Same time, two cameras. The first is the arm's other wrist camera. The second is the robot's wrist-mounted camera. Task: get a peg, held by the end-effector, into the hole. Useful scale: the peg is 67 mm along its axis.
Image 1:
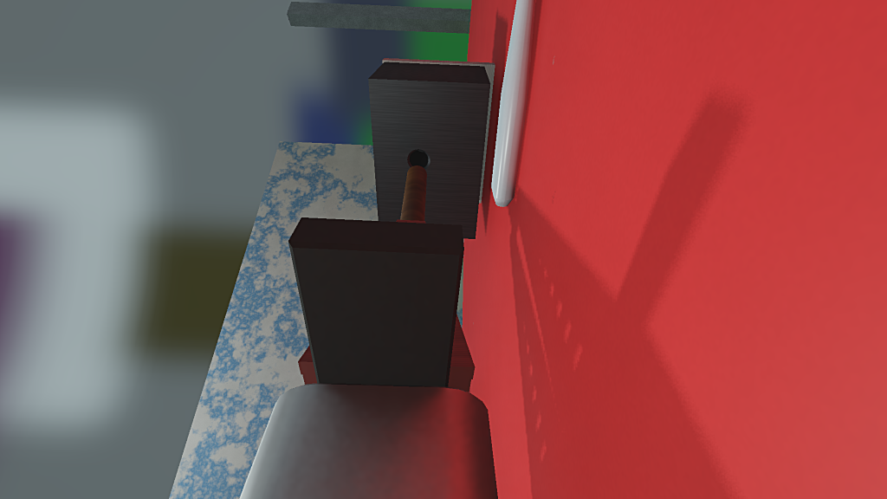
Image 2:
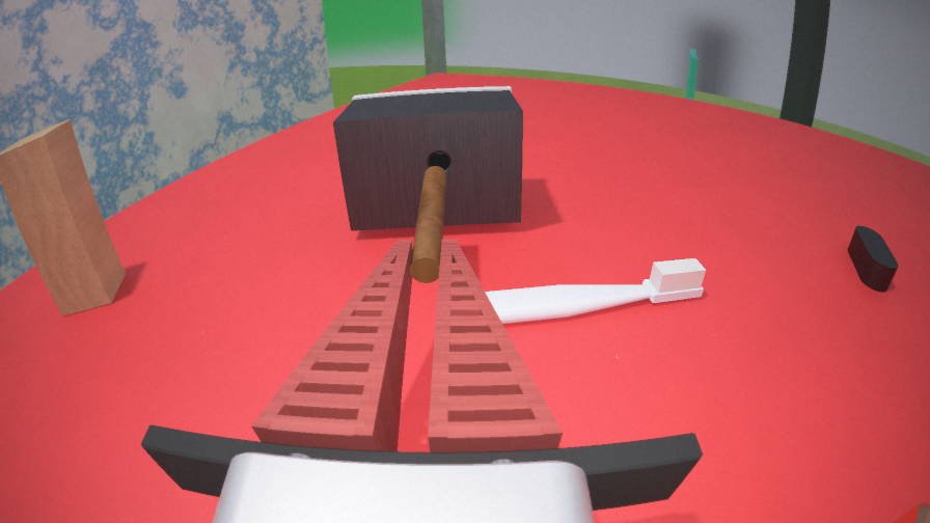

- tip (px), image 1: [417, 174]
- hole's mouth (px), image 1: [418, 160]
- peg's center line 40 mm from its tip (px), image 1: [412, 217]
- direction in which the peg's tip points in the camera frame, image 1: [-0.01, -0.58, 0.81]
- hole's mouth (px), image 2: [439, 162]
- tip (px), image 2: [435, 176]
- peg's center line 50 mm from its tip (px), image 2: [428, 239]
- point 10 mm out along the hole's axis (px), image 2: [438, 170]
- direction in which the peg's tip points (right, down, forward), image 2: [-0.01, -0.58, 0.81]
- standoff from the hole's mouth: 15.2 mm
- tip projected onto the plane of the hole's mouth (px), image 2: [436, 163]
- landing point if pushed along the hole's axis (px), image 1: [419, 162]
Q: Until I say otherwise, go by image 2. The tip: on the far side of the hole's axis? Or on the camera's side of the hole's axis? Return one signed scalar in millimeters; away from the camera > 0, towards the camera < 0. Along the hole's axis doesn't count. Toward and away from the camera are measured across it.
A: +0.6
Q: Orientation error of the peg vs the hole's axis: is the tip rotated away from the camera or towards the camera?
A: towards
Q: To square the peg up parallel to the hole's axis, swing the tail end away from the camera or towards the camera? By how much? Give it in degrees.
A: towards, 2°
